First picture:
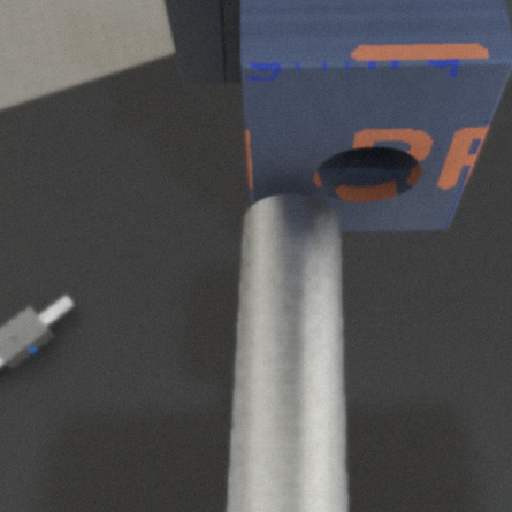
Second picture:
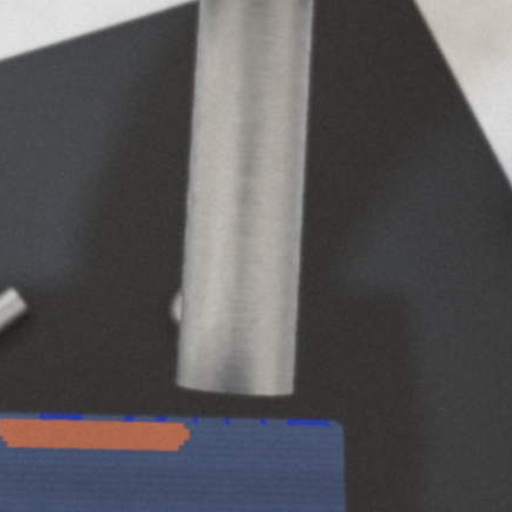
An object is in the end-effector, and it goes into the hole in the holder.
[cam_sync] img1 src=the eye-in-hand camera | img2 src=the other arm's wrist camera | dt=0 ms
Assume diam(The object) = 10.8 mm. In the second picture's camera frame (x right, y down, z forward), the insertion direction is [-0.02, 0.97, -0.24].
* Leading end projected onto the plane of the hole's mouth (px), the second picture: [233, 421]
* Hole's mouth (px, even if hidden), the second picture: [142, 419]
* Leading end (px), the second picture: [233, 387]
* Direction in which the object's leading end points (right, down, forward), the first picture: [0.02, -0.81, 0.58]
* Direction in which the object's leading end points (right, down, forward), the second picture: [-0.07, 0.99, -0.09]

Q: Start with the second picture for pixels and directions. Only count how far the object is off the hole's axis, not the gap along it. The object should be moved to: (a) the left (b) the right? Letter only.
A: a

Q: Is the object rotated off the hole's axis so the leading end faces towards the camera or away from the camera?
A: Away

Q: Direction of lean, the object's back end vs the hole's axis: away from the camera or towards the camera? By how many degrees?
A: 8° towards
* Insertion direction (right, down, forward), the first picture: [-0.02, -0.89, 0.45]
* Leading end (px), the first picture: [291, 224]
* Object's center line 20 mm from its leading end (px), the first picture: [289, 388]
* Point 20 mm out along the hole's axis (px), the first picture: [382, 352]
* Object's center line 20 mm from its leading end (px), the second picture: [246, 174]
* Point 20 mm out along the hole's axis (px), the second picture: [149, 195]

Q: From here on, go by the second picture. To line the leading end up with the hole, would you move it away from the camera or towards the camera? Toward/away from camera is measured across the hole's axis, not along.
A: Towards

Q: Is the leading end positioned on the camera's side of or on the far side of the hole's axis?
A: Far side
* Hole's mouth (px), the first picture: [367, 176]

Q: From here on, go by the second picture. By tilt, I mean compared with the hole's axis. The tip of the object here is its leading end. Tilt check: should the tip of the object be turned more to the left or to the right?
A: right

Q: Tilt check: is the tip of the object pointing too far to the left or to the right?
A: left
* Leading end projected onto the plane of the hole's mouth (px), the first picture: [290, 199]
